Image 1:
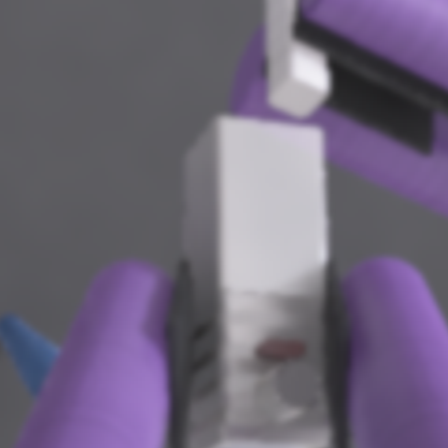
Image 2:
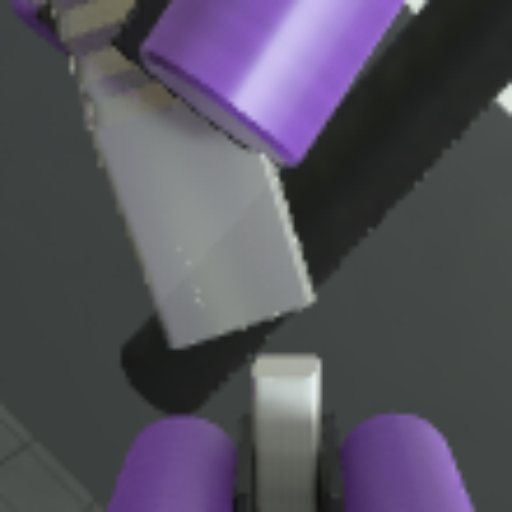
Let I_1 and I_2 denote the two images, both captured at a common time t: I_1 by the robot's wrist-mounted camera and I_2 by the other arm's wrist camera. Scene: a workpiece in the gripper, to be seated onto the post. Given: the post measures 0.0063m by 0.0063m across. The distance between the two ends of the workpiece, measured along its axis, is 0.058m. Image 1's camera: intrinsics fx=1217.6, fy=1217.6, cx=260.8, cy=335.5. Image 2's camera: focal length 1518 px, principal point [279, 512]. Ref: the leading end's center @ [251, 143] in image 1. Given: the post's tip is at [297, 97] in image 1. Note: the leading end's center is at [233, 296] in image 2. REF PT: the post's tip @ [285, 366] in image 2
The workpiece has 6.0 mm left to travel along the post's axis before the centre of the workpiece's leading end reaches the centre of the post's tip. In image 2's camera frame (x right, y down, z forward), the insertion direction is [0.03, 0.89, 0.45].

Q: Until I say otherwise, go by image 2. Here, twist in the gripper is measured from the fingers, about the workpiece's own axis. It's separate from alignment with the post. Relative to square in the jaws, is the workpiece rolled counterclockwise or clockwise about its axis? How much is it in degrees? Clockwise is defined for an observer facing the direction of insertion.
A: 19.6° clockwise
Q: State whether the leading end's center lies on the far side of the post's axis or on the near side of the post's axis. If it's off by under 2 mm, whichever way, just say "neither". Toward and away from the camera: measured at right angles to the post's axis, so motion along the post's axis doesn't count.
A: Far side
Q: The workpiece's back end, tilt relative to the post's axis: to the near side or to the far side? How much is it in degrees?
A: 8.4° to the near side
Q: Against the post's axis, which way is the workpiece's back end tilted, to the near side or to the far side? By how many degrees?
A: 8.4° to the near side
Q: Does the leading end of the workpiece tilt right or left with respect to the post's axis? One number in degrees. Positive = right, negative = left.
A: 14.6
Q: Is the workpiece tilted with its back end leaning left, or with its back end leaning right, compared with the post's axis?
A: Left
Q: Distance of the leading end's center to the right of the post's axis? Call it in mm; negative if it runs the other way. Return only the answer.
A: -4.9
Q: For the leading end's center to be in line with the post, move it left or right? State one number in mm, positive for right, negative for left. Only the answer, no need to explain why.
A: 4.9
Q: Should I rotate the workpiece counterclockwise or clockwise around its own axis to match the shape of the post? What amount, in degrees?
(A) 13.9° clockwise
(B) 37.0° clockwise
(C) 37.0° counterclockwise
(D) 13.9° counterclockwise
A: A
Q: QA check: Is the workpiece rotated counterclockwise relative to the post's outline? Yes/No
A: Yes
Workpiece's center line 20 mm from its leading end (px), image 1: [255, 285]
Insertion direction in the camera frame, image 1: [-0.01, -0.86, 0.52]
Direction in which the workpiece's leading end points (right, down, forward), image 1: [-0.02, -0.97, 0.25]
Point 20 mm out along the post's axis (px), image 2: [278, 168]
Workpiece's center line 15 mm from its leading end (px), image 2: [187, 161]
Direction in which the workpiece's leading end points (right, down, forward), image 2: [0.28, 0.78, 0.56]
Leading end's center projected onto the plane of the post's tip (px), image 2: [236, 352]
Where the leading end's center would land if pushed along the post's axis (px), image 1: [251, 109]
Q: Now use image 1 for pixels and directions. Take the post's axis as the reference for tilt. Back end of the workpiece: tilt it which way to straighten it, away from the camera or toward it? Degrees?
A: Toward the camera, 16.8°
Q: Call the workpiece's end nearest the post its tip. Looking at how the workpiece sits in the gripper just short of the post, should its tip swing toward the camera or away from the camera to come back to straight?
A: Its tip should swing 16.8° away from the camera.
